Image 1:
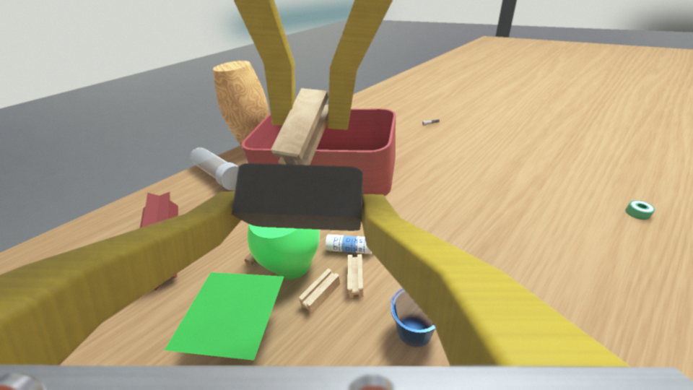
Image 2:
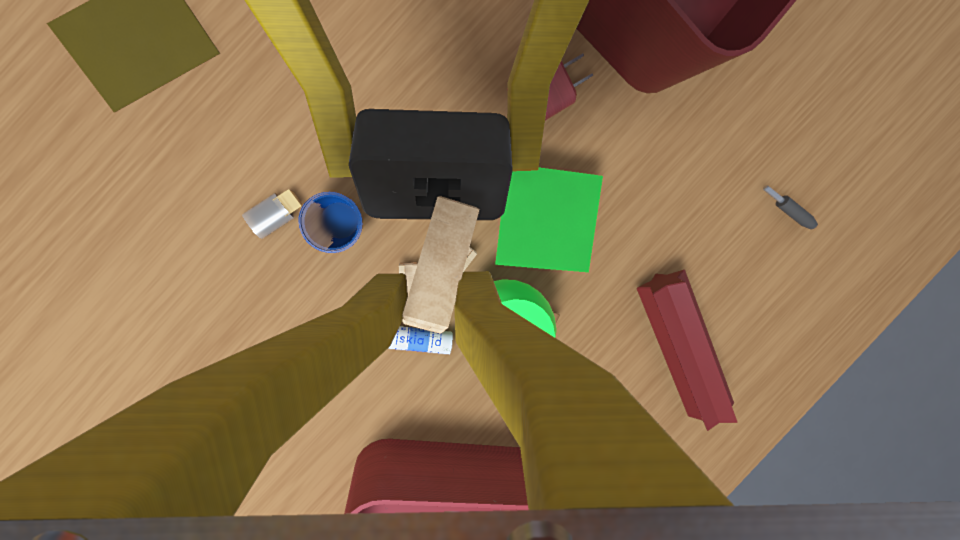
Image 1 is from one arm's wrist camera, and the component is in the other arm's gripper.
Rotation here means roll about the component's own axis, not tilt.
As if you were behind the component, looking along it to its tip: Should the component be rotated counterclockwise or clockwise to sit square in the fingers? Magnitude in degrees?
12° counterclockwise

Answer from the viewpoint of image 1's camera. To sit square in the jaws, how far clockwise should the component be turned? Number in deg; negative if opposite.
+12

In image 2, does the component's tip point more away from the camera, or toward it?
Away
